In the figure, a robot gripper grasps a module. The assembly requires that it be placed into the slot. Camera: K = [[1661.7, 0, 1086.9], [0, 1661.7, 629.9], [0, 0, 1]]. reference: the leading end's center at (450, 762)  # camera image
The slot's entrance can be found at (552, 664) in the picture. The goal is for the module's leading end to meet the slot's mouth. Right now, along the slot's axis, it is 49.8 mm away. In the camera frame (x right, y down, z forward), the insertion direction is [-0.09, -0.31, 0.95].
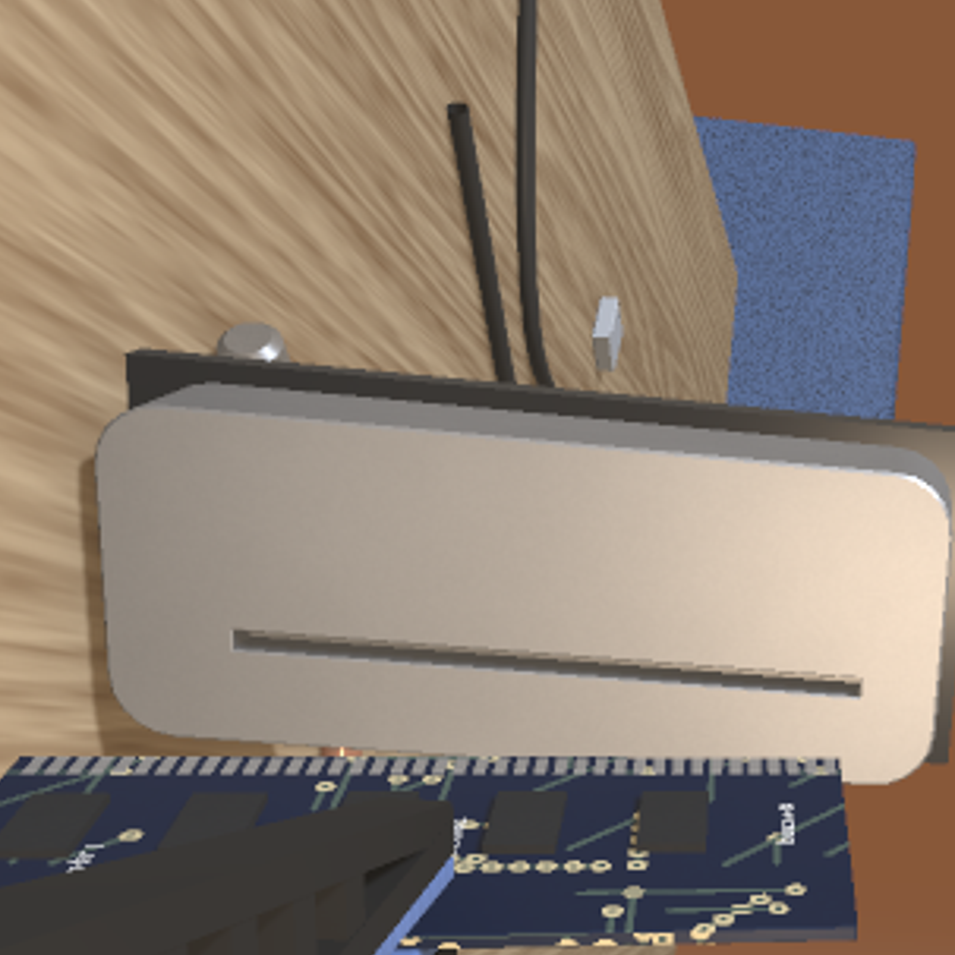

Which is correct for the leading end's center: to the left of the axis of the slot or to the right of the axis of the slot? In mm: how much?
right, 0.6 mm
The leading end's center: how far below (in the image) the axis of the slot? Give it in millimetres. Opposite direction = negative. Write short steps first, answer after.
Leading end at (450, 762), slot at (552, 664)
Gap along the axis ≈ 49.8 mm
Pushed straight in, it lands at (553, 620)
Its miss has a component of 44.2 px toward the top of the picture
Scale that way ≈ 7.11 px/mm
Offset = 44.2 / 7.11 = 6.2 mm
So: -6.2
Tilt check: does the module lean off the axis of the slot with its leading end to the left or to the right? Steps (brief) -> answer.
Leading end at (450, 762)
10 mm back along its center line: (433, 807)
If it were straight, that would be at (422, 801)
The difference has a component of 10.2 px to the right
At about 10.33 px/mm, that's 10.2 / 10.33 = 1.0 mm
Its tail end leans asin(1.0 / 10) = 6° that way, so its leading end points to the left
So: left
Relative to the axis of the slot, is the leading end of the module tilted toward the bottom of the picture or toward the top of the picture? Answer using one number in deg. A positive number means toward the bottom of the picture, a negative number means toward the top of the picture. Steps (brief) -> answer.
Leading end at (450, 762)
10 mm back along its center line: (433, 807)
If it were straight, that would be at (422, 801)
The difference has a component of 7.3 px toward the bottom of the picture
At about 9.3 px/mm, that's 7.3 / 9.3 = 0.8 mm
Its tail end leans asin(0.8 / 10) = 5° that way, so its leading end points toward the top of the picture
So: -5
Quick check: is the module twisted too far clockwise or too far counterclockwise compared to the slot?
counterclockwise
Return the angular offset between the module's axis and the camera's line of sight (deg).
28 degrees
